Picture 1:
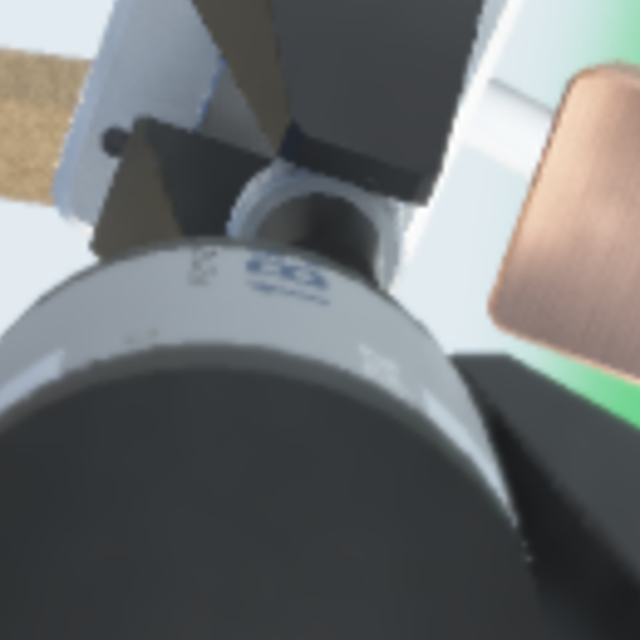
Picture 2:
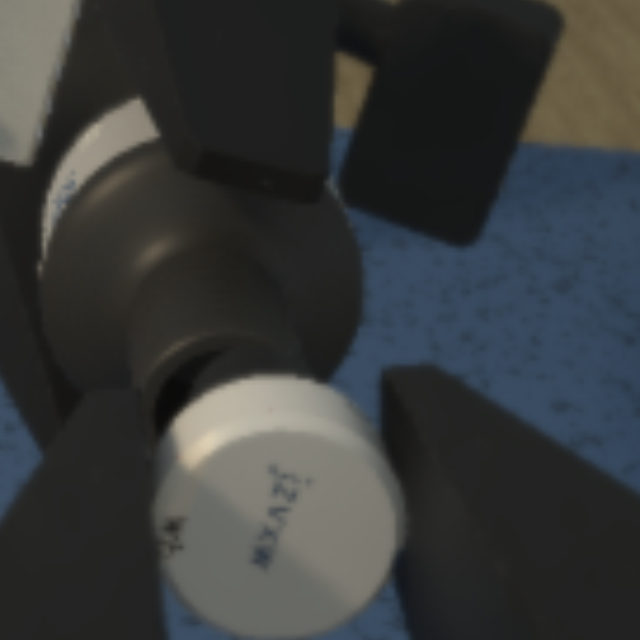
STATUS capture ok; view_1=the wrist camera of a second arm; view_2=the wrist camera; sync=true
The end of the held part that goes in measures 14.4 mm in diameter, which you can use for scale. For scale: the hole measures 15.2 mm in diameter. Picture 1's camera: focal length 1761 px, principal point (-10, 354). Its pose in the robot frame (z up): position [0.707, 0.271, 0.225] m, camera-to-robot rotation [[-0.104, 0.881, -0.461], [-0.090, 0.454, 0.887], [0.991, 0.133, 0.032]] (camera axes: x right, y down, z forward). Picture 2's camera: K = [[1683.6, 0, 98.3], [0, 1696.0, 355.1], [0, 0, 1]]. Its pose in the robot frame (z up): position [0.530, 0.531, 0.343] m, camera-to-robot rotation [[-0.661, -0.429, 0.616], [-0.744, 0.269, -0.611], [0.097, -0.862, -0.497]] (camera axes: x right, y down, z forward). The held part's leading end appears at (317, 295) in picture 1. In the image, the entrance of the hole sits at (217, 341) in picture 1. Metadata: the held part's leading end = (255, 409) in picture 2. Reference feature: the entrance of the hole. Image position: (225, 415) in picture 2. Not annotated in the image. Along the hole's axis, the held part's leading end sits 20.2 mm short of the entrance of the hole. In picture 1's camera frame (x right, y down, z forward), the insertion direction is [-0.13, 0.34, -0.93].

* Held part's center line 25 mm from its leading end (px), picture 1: (315, 236)
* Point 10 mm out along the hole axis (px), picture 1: (218, 307)
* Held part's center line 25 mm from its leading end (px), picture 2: (279, 535)
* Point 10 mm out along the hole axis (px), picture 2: (233, 458)
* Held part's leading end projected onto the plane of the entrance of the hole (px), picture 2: (236, 324)
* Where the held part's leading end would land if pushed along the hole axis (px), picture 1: (327, 362)
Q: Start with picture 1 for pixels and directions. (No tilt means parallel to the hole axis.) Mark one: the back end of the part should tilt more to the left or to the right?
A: left
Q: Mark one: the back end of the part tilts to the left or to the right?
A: right
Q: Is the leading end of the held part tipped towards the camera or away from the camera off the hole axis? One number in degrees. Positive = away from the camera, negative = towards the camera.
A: -2
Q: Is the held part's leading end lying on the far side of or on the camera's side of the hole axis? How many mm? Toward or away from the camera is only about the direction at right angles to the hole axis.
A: Far side, 2.7 mm
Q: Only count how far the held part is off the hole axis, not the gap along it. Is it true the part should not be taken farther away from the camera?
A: Yes
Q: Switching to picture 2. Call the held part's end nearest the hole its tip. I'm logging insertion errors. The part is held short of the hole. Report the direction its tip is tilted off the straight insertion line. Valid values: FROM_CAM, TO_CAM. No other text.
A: FROM_CAM
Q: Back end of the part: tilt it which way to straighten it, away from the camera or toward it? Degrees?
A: Away from the camera, 3°
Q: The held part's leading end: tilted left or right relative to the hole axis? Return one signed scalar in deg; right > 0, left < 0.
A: 1
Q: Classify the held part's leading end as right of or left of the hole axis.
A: Right
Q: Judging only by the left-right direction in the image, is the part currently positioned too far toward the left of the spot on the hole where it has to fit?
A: No
